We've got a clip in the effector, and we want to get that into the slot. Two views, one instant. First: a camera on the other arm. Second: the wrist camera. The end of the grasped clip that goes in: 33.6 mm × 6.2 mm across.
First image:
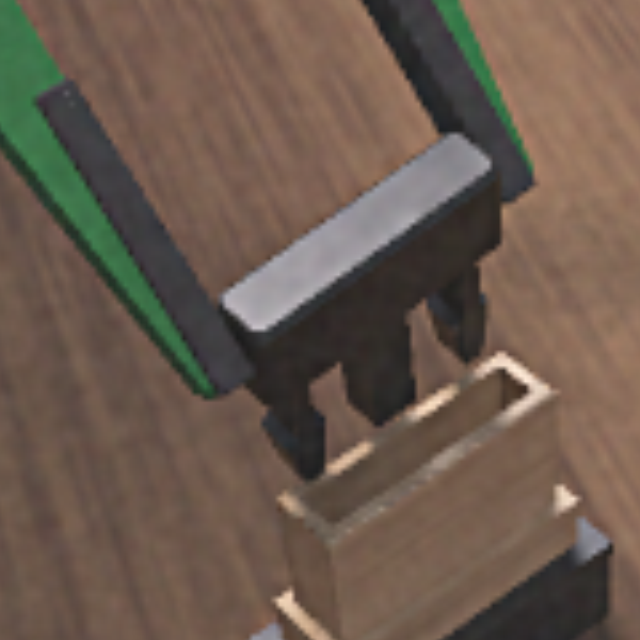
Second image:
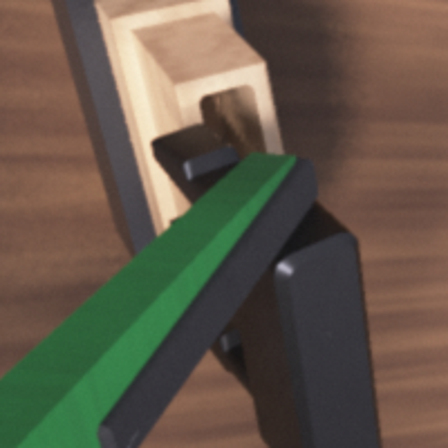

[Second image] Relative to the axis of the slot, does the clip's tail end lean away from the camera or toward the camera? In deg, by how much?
away, 8 deg
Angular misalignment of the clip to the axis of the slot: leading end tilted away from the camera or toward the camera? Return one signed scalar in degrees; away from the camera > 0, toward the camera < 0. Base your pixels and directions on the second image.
-8
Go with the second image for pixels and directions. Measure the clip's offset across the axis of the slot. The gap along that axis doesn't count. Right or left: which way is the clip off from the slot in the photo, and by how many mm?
Left, 6.8 mm
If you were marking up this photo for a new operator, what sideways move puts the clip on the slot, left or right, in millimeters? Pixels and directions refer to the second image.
Right, 6.8 mm
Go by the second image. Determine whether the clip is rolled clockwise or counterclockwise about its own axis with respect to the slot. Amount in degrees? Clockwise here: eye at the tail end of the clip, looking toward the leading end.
0 deg
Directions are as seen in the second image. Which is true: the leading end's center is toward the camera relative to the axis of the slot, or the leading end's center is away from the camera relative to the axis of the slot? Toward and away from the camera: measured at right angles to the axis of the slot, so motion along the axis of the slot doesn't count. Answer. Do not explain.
toward
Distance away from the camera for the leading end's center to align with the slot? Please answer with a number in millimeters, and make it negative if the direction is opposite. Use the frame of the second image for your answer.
2.3
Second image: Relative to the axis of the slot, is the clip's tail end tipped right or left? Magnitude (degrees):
right, 5 deg
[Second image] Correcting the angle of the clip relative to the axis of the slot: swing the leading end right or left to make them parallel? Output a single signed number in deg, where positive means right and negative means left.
5
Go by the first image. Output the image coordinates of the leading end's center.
[382, 402]
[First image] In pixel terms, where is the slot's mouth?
[418, 443]
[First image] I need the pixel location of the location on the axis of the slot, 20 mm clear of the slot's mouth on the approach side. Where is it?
[408, 331]
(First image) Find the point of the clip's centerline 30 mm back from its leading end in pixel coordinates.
[362, 256]
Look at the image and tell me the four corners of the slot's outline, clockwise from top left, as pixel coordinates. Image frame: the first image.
[298, 498], [500, 365], [534, 391], [331, 527]
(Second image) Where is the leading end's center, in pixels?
[197, 229]
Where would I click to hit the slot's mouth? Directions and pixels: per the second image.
[250, 203]
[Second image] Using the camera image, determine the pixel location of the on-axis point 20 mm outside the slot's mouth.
[305, 274]
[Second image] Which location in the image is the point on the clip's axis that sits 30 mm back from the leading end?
[316, 357]
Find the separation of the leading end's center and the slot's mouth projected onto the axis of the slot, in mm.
2.1 mm
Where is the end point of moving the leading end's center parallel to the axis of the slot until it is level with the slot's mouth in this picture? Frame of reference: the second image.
[192, 221]
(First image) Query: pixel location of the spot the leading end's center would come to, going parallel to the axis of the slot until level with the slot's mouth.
[383, 414]
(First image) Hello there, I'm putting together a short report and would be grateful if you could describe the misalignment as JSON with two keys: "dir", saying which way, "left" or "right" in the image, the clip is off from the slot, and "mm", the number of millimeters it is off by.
{"dir": "left", "mm": 4.1}
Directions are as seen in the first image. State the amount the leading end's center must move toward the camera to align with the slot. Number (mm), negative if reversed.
5.9
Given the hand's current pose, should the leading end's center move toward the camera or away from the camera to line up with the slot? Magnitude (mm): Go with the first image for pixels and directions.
toward, 5.9 mm
